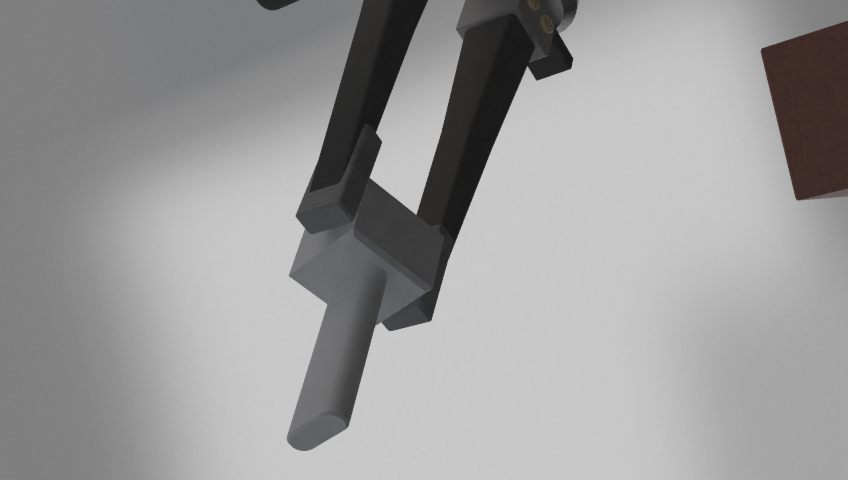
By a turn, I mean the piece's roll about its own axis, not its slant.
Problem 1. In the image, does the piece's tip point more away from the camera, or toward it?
toward

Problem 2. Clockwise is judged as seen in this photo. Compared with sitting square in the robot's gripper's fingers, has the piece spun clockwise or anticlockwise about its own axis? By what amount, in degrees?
17° anticlockwise
